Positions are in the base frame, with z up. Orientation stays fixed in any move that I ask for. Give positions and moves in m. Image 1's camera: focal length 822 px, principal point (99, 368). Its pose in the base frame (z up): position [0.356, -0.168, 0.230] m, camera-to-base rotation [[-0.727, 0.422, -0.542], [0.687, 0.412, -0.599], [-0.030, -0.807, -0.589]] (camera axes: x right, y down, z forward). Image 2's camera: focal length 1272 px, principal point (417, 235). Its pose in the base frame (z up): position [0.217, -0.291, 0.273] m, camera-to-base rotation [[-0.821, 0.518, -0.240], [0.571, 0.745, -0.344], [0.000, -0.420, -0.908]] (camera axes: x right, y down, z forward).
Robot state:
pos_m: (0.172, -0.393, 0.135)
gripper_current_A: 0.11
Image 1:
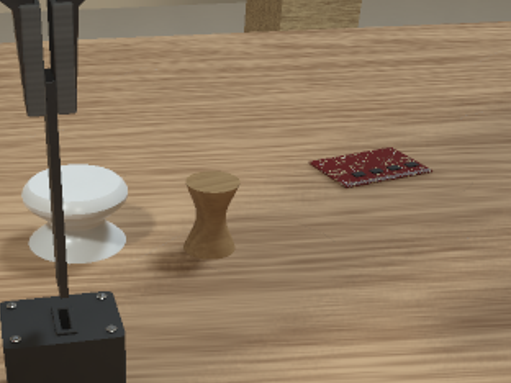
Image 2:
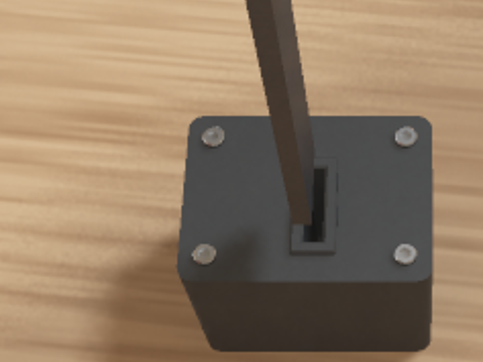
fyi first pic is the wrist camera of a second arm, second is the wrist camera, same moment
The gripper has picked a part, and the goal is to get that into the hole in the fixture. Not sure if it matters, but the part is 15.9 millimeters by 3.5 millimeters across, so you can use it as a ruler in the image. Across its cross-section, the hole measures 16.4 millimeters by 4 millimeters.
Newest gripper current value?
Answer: 0.11 A
